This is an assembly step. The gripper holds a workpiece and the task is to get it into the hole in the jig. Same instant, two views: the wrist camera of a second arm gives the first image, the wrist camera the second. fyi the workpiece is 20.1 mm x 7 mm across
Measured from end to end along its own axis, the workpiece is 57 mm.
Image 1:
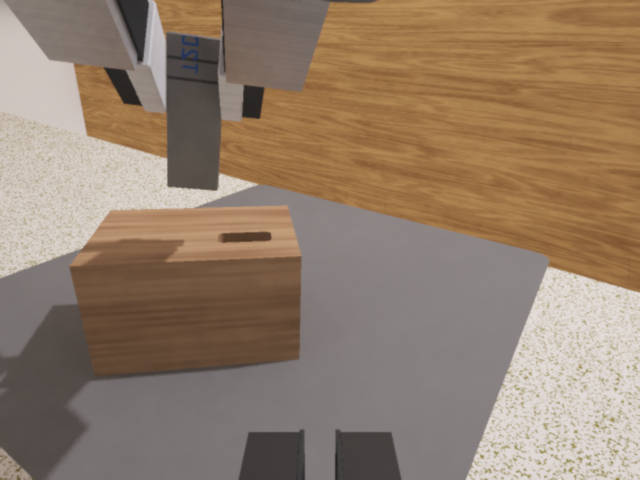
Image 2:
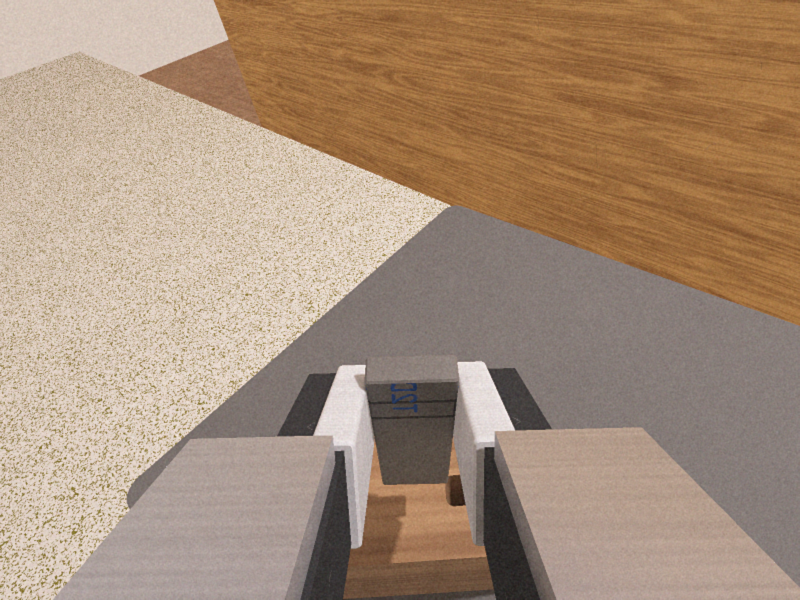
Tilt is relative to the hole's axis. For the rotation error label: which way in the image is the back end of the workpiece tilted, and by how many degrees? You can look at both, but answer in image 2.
Right, 6°

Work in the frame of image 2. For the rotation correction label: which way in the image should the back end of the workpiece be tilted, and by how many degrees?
Left, 6°

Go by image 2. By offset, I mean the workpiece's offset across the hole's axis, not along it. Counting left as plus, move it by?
-20 mm

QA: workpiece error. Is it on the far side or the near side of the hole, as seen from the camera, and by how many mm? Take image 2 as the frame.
Near side, 2 mm

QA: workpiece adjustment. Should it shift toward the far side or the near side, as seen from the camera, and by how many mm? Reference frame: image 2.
Far side, 2 mm
